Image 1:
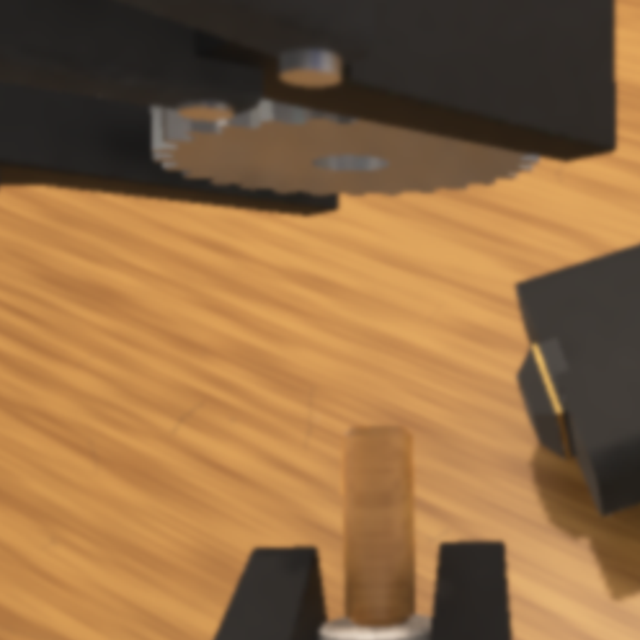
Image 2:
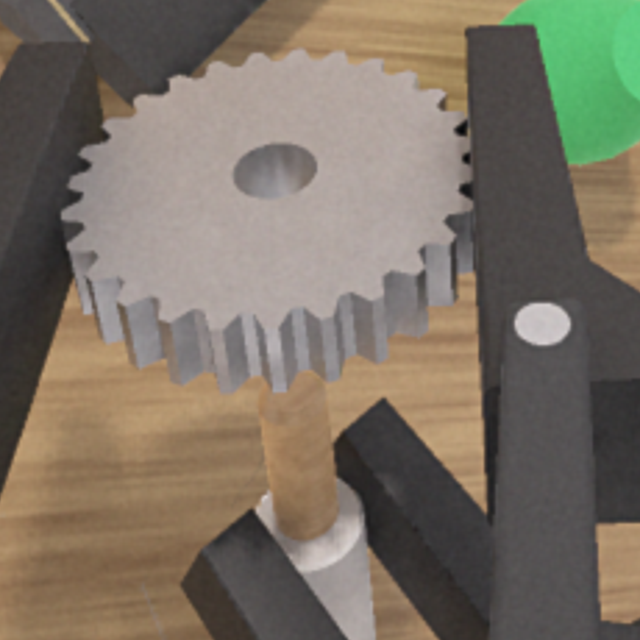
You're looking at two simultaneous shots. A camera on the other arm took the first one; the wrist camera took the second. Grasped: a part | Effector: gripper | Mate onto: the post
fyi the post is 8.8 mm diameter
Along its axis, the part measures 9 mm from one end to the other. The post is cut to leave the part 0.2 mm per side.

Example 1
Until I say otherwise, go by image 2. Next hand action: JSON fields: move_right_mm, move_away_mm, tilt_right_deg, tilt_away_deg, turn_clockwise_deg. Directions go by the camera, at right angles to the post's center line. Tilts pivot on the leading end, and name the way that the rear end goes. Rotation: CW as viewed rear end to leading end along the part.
{"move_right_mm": -1.3, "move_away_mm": 5.3, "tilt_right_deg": 0, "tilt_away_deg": 0, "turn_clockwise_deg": 0}
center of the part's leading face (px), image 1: (351, 163)
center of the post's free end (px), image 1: (377, 426)
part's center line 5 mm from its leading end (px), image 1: (350, 121)
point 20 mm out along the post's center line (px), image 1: (374, 265)
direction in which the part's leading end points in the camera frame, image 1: [0.02, 1.00, 0.02]
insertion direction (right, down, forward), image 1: [0.02, 1.00, 0.01]
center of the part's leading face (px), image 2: (282, 229)
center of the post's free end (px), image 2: (291, 391)
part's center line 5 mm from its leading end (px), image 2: (278, 195)
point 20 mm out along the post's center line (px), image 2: (276, 274)
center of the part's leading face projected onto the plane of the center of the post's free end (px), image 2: (306, 423)
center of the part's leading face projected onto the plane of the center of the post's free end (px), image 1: (355, 426)
